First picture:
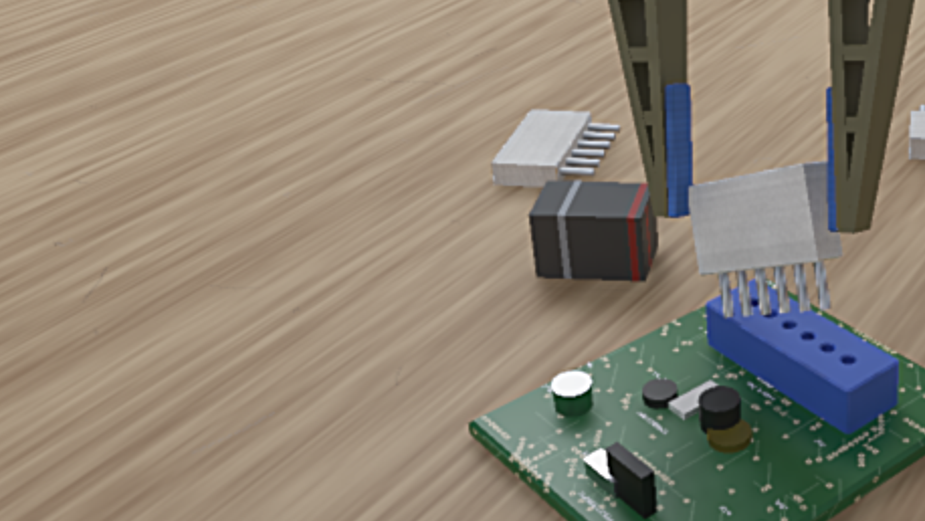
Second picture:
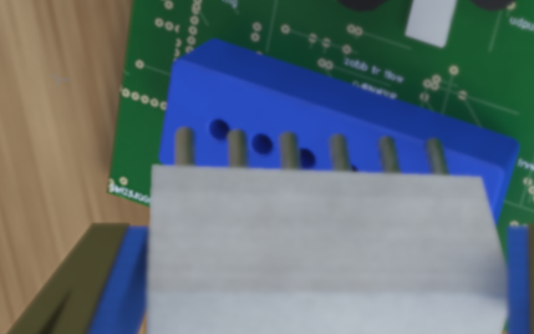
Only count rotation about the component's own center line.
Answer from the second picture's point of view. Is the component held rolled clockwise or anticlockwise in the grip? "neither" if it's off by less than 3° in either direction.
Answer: clockwise

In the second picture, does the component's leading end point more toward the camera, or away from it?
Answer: away
